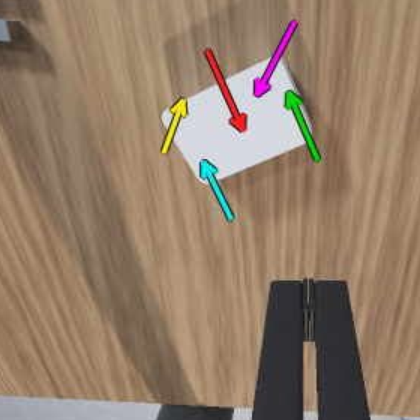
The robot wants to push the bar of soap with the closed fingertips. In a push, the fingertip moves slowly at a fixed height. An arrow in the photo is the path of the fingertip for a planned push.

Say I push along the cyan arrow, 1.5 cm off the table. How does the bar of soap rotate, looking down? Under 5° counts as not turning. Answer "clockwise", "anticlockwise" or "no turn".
clockwise
